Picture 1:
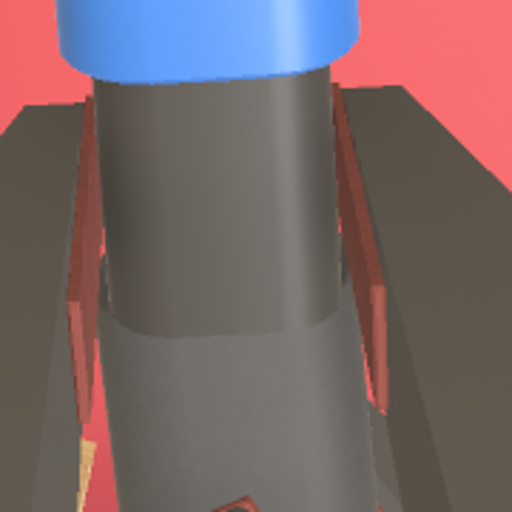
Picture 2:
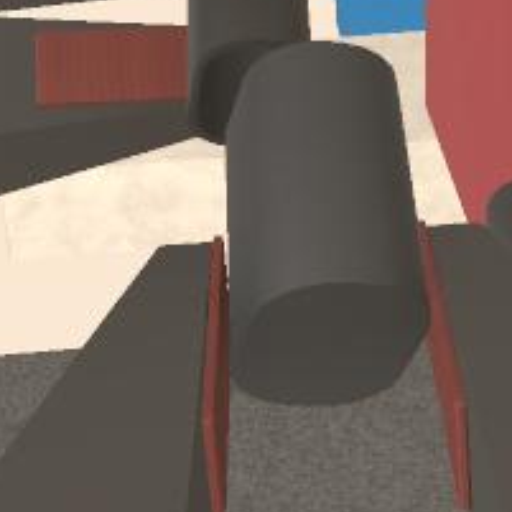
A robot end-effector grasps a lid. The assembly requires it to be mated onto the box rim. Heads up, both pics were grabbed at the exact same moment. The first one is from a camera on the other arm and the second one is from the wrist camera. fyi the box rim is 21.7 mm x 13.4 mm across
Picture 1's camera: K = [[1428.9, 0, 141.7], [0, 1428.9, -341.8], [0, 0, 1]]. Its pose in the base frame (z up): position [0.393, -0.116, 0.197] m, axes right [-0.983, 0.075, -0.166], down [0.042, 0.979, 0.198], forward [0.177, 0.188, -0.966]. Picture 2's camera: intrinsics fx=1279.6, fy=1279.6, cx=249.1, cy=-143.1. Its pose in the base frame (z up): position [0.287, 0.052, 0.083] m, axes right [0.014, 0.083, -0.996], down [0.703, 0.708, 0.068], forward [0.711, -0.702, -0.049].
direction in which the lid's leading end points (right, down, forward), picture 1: [-0.11, -0.98, -0.13]

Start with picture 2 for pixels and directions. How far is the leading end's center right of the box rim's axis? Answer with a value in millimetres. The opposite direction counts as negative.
7

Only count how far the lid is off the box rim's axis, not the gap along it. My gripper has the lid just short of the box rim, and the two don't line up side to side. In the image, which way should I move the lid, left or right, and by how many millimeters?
Left, 7 mm

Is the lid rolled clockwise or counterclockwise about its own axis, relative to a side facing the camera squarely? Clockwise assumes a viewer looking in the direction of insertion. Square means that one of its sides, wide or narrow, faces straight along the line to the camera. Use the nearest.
clockwise

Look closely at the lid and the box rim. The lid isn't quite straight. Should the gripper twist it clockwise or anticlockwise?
anticlockwise
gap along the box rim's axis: 2 mm
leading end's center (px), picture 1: [221, 264]
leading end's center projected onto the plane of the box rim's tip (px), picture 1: [220, 250]
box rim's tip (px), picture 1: [224, 291]
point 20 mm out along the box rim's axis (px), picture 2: [255, 257]

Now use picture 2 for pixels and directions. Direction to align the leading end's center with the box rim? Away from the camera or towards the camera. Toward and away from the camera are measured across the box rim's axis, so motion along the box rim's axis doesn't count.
towards

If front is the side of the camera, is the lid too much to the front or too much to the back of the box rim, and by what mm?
Too much to the back, 1 mm.
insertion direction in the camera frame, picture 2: [-0.04, -0.71, 0.70]

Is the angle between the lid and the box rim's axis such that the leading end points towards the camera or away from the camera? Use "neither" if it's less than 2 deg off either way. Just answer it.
away
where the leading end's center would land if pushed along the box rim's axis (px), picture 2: [308, 99]
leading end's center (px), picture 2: [308, 110]
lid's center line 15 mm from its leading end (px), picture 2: [318, 226]
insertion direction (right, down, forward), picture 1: [-0.07, -0.99, -0.14]

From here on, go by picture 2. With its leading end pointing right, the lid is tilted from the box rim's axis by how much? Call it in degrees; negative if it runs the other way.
0
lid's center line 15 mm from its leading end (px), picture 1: [237, 404]

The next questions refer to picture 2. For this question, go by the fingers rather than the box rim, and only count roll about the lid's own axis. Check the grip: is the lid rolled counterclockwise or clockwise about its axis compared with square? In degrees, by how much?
16 deg clockwise
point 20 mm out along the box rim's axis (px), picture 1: [237, 485]
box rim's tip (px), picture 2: [249, 96]

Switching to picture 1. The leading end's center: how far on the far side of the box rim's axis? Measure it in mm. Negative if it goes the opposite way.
7

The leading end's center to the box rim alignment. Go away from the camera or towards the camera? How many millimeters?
7 mm towards
